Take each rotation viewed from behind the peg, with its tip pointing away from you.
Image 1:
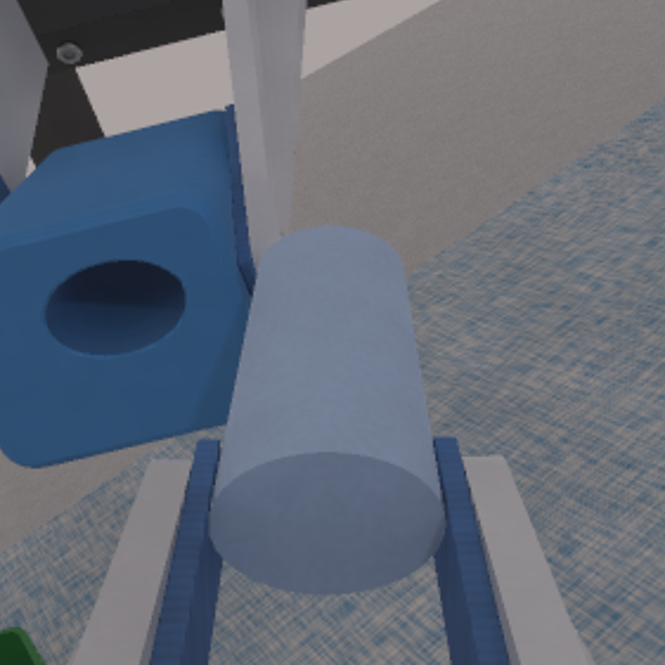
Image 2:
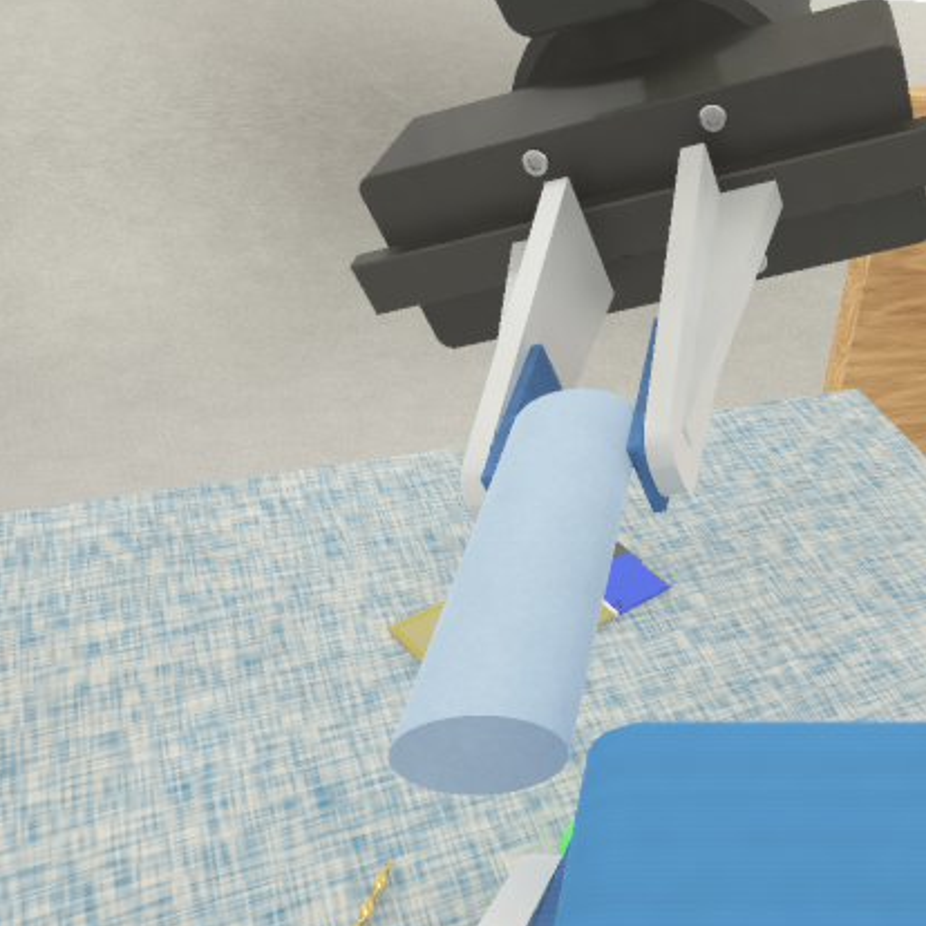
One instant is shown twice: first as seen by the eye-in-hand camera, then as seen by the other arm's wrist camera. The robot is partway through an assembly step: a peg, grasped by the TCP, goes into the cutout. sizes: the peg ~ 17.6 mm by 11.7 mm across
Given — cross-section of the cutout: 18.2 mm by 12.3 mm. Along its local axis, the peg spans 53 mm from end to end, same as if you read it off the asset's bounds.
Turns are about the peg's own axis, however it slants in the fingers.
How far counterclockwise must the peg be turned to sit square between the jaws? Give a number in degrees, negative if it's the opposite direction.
0

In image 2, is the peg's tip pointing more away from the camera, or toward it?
Toward
